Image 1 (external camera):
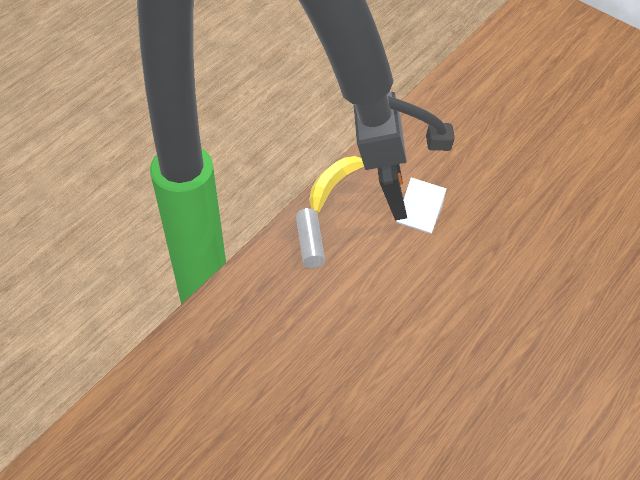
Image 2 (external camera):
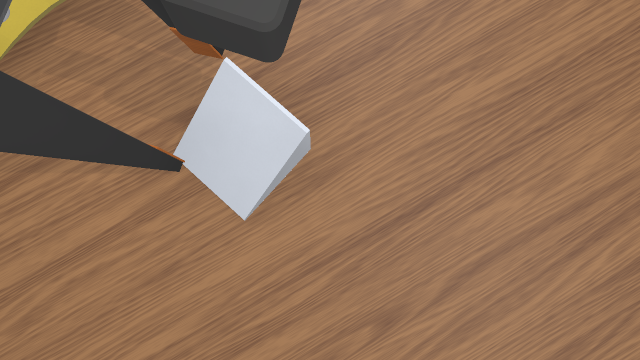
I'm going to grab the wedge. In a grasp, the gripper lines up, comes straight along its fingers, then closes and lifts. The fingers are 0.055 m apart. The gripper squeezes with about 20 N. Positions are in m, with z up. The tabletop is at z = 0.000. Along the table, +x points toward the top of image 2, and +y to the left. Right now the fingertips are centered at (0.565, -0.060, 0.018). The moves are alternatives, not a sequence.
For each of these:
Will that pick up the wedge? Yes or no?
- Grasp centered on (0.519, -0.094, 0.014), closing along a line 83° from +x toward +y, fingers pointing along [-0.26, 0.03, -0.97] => No
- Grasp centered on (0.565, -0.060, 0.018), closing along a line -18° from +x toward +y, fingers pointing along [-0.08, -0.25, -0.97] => No
